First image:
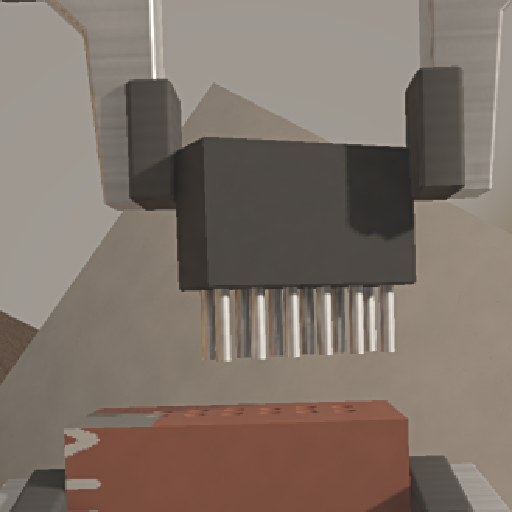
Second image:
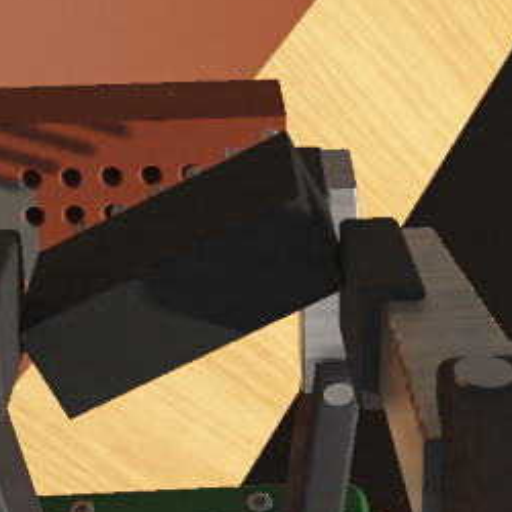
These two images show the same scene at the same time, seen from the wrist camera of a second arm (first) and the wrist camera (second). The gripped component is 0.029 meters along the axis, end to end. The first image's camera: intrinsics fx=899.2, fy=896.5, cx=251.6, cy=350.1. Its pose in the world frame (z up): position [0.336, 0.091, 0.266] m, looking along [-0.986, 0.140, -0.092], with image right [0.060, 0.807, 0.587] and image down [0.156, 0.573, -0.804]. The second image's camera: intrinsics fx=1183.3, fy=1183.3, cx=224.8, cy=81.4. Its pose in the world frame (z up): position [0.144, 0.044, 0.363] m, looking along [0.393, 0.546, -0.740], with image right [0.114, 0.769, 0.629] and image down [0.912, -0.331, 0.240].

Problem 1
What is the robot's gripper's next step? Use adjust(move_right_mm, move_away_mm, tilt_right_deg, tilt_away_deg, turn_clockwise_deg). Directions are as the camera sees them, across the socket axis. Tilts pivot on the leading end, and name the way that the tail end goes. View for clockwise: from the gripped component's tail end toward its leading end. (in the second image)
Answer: adjust(-6.7, 3.0, 0, 0, 26)
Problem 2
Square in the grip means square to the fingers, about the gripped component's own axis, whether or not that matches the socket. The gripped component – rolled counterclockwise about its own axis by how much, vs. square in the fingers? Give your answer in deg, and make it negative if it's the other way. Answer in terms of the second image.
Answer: 26
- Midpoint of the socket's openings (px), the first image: (251, 411)
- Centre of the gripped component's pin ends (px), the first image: (300, 355)
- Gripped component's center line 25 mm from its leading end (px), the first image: (295, 176)
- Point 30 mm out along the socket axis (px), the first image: (244, 194)
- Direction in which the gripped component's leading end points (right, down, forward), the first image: [0.03, 1.00, 0.04]
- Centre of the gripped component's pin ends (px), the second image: (185, 199)
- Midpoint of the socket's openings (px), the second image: (131, 194)
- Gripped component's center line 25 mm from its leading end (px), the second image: (181, 293)
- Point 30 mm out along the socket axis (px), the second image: (114, 303)
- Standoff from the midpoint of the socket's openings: 7.4 mm
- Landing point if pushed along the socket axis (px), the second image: (186, 177)
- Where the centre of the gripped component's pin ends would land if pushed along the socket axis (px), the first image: (302, 408)
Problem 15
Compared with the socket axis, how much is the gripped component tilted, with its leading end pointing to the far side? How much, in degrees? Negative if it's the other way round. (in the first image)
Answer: 0
